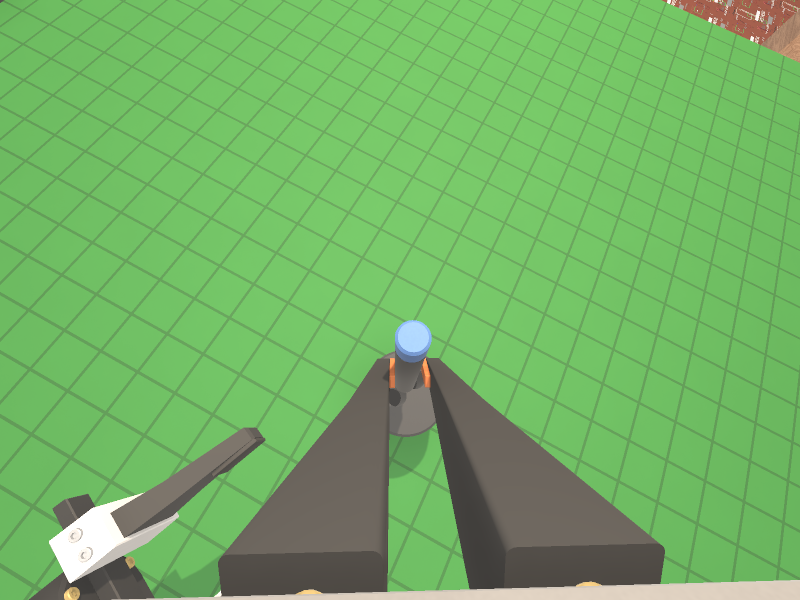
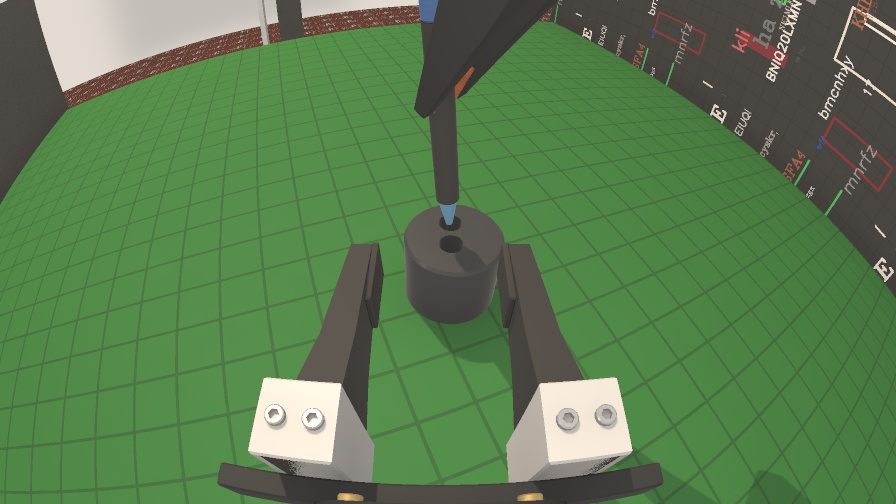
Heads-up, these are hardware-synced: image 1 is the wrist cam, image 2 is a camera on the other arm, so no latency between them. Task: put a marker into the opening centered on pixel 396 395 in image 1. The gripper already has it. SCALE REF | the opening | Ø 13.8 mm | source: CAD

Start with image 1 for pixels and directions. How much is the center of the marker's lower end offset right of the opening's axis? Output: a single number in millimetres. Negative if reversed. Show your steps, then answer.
Leading end at (403, 387), opening at (396, 395)
Gap along the axis ≈ 3.7 mm
Pushed straight in, it lands at (403, 388)
Its miss has a component of 6.5 px right
Scale that way ≈ 1.46 px/mm
Offset = 6.5 / 1.46 = 4.5 mm
=> +4.5
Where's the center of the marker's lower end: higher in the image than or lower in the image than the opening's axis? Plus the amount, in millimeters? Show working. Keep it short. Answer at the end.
Leading end at (403, 387), opening at (396, 395)
Gap along the axis ≈ 3.7 mm
Pushed straight in, it lands at (403, 388)
Its miss has a component of 7.9 px up in the image
Scale that way ≈ 1.51 px/mm
Offset = 7.9 / 1.51 = 5.2 mm
=> 5.2 mm higher
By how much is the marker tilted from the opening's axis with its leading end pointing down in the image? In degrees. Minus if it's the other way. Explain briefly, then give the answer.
Leading end at (403, 387)
50 mm back along its center line: (405, 375)
If it were straight, that would be at (413, 381)
The difference has a component of 5.9 px up in the image
At about 1.89 px/mm, that's 5.9 / 1.89 = 3.1 mm
Its tail end leans asin(3.1 / 50) = 4° that way, so its leading end points down in the image
=> +4
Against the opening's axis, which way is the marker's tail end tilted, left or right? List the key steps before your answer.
Leading end at (403, 387)
50 mm back along its center line: (405, 375)
If it were straight, that would be at (413, 381)
The difference has a component of 7.8 px left
At about 1.84 px/mm, that's 7.8 / 1.84 = 4.2 mm
Its tail end leans asin(4.2 / 50) = 5° that way, so its leading end points right
=> left
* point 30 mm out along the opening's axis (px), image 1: (401, 393)
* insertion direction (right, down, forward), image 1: [-0.10, 0.30, 0.95]
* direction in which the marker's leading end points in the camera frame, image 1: [-0.01, 0.36, 0.93]
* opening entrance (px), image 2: (451, 243)
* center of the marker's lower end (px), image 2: (449, 230)
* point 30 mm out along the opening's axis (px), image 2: (455, 202)
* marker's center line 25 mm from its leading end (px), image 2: (447, 196)
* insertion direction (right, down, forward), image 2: [-0.04, 0.69, 0.73]
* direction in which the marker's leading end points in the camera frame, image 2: [0.06, 0.67, 0.74]
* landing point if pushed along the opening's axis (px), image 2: (449, 235)
